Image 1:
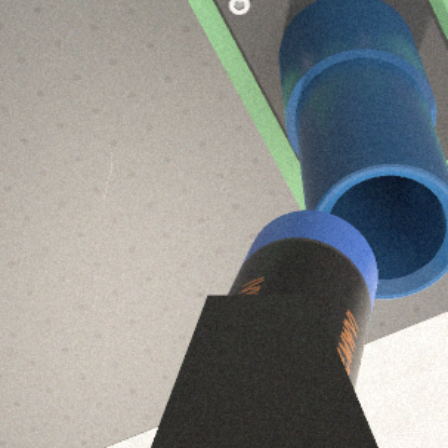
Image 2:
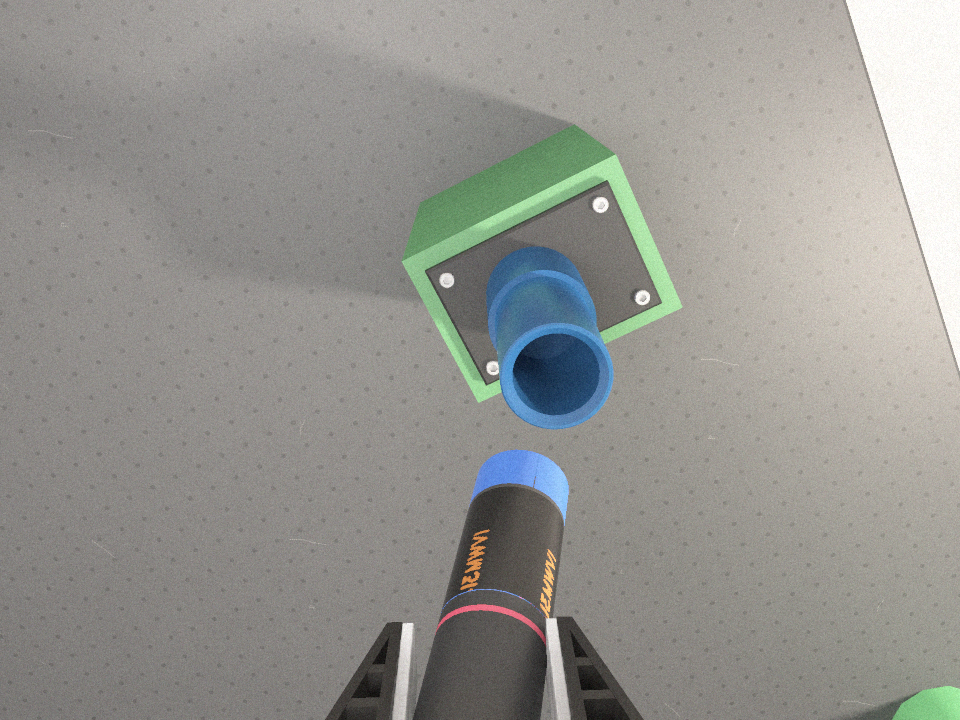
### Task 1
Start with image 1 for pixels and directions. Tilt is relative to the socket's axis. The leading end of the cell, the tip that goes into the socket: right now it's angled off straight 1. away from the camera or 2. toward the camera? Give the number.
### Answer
1

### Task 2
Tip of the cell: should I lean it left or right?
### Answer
Left.

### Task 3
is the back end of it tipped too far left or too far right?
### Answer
left

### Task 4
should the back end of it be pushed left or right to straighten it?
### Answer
right

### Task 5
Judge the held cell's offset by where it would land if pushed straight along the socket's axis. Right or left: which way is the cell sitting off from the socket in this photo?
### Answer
left

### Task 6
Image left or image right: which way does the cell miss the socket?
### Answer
Image left

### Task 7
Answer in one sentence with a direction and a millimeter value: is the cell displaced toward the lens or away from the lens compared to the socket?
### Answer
It is displaced 13 mm toward the lens.

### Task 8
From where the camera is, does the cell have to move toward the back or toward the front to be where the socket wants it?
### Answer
back

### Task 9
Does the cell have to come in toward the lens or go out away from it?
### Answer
out
